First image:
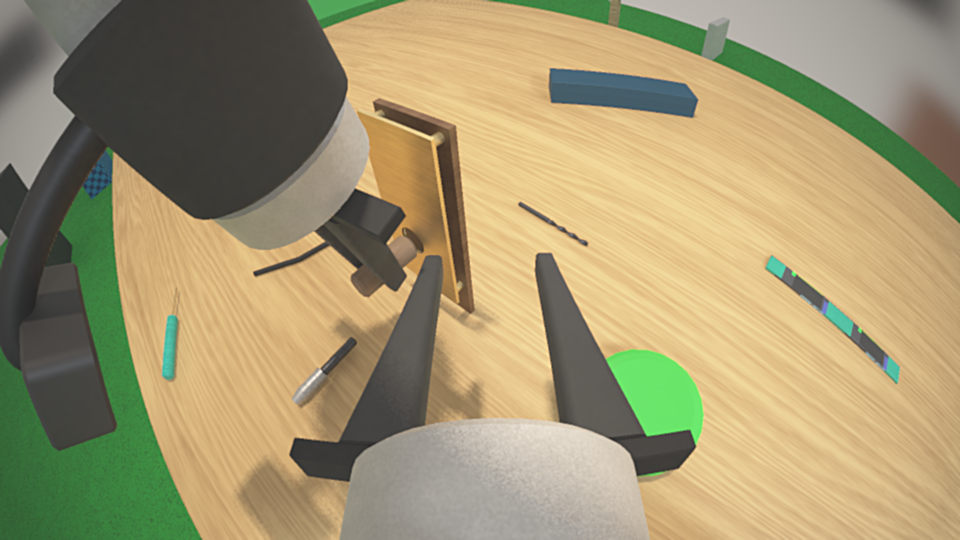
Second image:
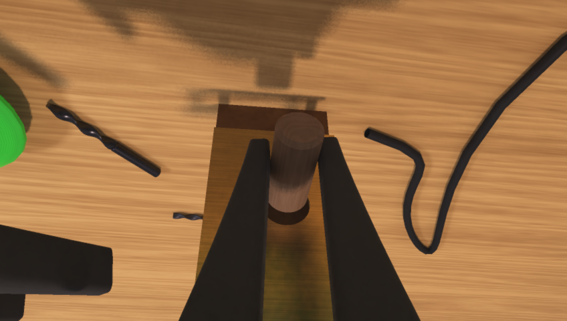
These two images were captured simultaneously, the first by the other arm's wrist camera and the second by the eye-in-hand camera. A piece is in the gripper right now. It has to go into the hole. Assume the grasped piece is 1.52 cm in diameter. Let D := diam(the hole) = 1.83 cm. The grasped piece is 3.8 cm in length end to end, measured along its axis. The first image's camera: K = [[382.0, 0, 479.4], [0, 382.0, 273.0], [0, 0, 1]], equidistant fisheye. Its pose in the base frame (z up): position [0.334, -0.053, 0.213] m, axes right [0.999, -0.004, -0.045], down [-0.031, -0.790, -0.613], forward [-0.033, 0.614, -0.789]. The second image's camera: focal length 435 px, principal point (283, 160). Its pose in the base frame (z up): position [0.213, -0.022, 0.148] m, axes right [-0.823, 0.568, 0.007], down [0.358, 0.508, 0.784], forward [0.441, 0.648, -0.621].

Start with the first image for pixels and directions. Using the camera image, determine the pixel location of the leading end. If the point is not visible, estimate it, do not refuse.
(409, 245)

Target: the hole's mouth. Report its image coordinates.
(412, 240)

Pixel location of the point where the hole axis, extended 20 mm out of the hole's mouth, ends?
(386, 262)

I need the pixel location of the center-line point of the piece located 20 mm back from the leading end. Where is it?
(382, 267)

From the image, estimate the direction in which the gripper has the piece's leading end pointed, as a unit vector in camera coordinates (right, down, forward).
[0.65, -0.62, 0.45]

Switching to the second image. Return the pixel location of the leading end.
(286, 196)

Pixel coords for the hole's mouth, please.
(285, 203)

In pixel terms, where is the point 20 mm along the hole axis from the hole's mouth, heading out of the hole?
(292, 171)

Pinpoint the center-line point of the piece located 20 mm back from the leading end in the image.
(293, 163)

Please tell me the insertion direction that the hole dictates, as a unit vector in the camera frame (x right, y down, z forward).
[-0.11, 0.62, 0.78]

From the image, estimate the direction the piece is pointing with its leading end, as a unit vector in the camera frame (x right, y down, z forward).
[-0.11, 0.62, 0.78]

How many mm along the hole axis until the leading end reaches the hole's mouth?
2.9 mm

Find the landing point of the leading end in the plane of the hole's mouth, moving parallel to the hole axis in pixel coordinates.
(285, 201)

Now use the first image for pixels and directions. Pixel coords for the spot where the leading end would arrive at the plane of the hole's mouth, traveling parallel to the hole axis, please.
(413, 242)

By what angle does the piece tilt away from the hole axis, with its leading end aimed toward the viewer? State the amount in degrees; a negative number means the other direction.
-0.2

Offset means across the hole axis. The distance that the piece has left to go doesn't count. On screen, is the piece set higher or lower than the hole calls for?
lower

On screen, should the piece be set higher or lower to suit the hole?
higher

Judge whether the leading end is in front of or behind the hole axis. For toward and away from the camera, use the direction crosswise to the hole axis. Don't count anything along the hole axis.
behind

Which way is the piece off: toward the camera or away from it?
Away from the camera, 0.8 mm.

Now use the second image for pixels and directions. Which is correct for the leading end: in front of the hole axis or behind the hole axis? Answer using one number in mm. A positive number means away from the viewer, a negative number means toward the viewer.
1.1
